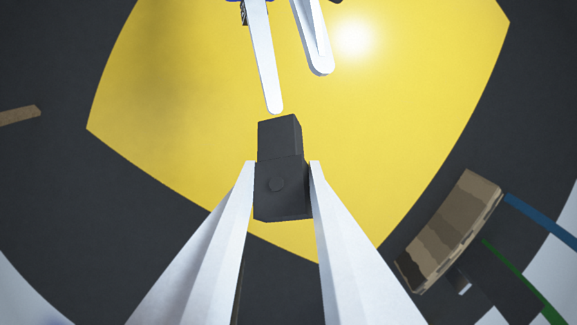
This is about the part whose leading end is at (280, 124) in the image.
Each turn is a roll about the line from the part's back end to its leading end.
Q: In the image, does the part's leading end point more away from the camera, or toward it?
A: Away

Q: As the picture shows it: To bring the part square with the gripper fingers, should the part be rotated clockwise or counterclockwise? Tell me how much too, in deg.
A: 18° clockwise

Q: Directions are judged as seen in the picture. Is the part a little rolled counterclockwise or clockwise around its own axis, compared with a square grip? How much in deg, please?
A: 18° counterclockwise
